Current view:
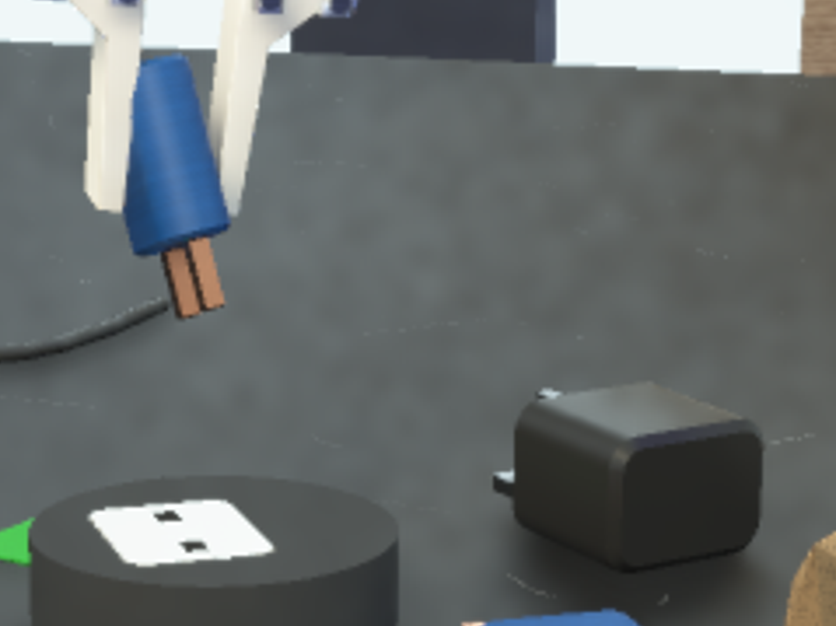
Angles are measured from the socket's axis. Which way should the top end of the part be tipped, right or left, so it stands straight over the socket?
It should be tipped right.
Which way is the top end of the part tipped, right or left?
It's tipped left.
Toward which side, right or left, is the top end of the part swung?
left
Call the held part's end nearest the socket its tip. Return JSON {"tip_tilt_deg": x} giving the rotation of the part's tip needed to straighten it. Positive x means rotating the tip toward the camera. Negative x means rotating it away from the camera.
{"tip_tilt_deg": -15}
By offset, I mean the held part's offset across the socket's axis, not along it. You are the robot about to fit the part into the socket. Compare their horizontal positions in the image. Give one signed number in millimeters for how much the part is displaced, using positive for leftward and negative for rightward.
-4.9 mm
